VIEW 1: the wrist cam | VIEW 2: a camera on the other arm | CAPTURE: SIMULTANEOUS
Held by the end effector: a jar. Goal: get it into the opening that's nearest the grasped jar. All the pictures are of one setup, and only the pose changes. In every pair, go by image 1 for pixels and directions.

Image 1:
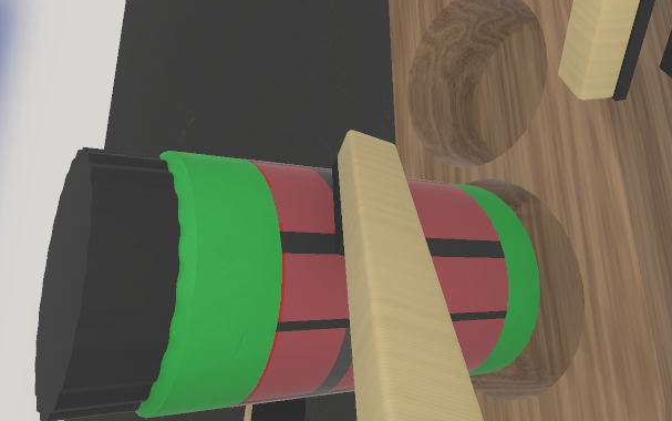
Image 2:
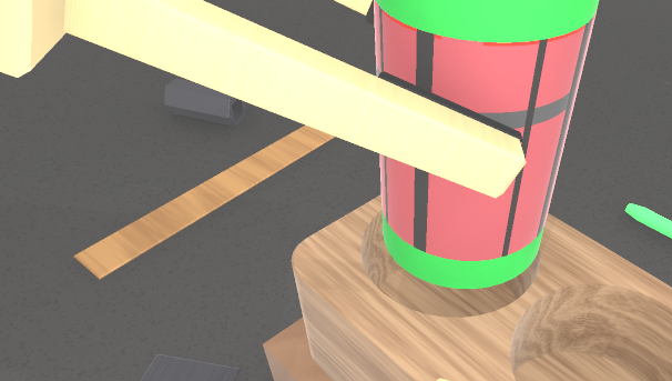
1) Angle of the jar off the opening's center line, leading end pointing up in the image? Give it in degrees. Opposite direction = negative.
0
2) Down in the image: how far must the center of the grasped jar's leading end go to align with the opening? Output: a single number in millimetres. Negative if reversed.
1.8
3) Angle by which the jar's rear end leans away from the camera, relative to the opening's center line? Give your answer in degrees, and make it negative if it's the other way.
0
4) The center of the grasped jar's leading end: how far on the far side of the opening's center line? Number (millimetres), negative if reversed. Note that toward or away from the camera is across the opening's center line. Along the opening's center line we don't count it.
1.6
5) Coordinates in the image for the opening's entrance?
(488, 282)
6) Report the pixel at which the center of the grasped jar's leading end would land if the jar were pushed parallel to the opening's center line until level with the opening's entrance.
(482, 274)

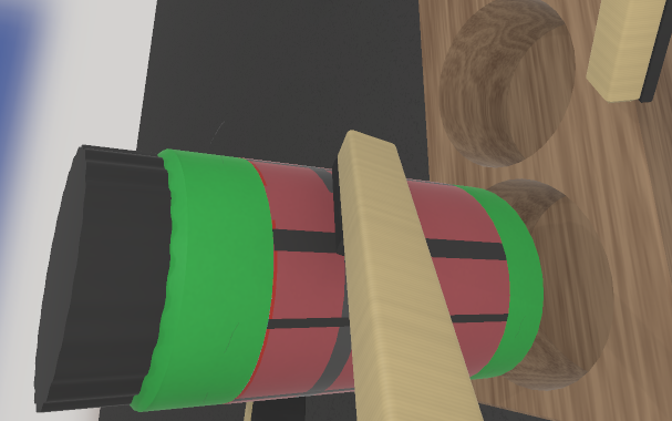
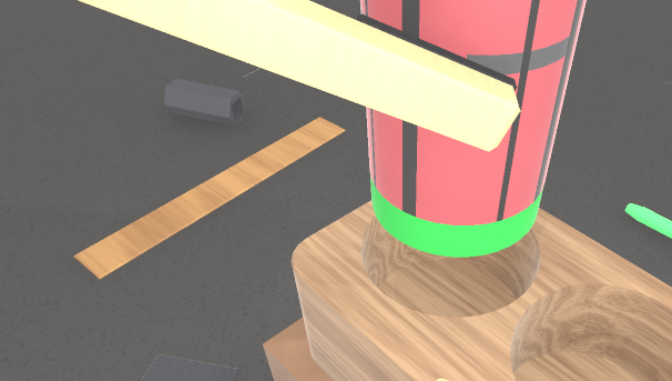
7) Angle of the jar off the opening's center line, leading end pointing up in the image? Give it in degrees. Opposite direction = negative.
0
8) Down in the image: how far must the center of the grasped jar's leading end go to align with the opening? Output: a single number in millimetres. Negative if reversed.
0.0
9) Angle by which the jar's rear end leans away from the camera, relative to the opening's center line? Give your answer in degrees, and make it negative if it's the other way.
0
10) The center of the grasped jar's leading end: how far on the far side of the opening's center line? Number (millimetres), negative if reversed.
0.0
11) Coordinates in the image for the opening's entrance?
(519, 278)
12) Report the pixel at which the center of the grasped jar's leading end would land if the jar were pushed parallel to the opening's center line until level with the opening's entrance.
(519, 278)
